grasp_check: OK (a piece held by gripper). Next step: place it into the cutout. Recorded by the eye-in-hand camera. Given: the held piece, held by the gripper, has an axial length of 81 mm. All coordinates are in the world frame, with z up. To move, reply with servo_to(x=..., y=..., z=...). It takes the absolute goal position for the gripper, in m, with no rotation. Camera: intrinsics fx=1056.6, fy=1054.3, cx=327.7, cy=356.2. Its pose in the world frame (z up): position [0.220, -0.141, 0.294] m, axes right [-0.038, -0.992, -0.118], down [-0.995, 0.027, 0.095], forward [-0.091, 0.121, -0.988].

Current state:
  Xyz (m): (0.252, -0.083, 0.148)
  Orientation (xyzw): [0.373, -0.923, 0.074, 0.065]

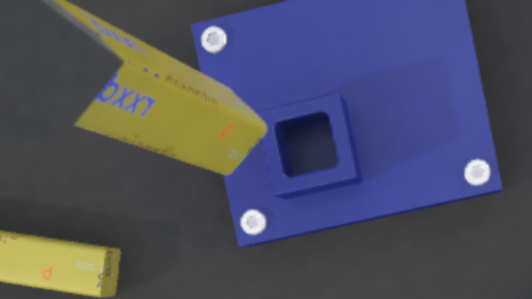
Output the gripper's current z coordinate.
0.148 m

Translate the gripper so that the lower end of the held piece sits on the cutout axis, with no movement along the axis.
servo_to(x=0.254, y=-0.093, z=0.148)
